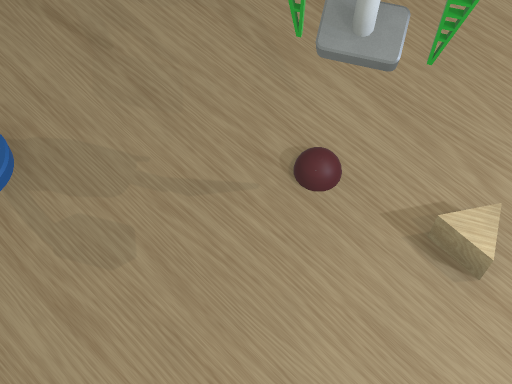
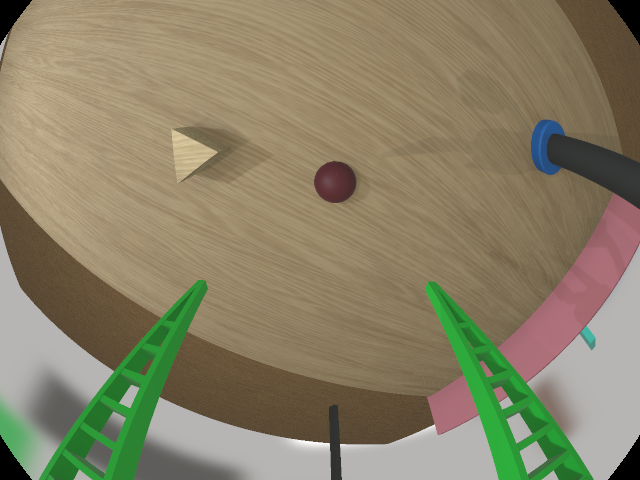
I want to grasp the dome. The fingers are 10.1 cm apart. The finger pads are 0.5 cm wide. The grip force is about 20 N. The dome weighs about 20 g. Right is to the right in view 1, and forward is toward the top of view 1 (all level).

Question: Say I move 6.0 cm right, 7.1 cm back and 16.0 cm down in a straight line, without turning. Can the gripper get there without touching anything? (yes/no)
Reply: no
